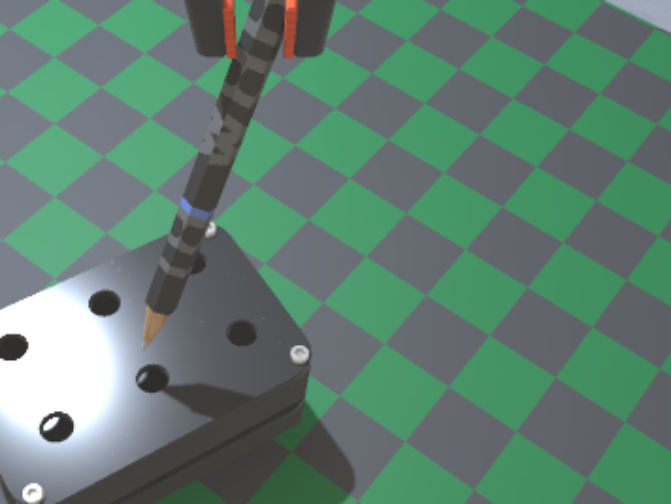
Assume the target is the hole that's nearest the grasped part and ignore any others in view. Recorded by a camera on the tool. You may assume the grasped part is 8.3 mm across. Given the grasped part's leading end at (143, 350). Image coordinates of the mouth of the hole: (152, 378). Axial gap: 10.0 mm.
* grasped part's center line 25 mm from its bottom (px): (171, 276)
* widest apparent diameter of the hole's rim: 31 px
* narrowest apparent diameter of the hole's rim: 27 px
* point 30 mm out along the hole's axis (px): (141, 318)
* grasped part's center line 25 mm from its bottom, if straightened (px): (132, 296)
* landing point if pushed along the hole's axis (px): (147, 368)

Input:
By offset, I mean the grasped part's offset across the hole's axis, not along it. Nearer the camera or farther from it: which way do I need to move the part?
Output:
Nearer the camera.

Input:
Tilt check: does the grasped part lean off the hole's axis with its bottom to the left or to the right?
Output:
left

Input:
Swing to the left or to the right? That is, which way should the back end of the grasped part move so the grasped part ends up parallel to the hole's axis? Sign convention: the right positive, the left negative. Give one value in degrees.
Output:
-25.0

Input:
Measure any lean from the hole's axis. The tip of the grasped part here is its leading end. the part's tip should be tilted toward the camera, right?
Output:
no

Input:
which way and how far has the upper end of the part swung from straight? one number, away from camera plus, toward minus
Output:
+16.3°
